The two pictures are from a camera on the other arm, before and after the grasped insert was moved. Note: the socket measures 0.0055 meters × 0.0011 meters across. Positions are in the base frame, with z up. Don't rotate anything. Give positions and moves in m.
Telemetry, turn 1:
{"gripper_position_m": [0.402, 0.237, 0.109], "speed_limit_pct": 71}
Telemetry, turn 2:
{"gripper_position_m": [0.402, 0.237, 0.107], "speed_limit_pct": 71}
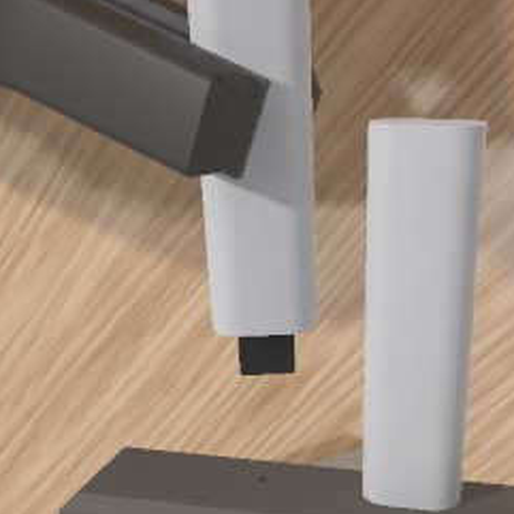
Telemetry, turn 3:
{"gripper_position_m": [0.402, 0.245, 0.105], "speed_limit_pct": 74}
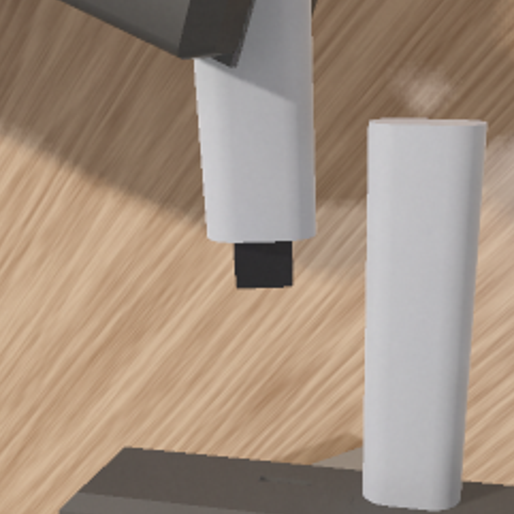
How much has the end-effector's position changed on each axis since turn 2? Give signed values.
[0.000, 0.008, -0.002]
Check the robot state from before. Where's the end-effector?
[0.402, 0.245, 0.105]
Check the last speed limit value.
74%
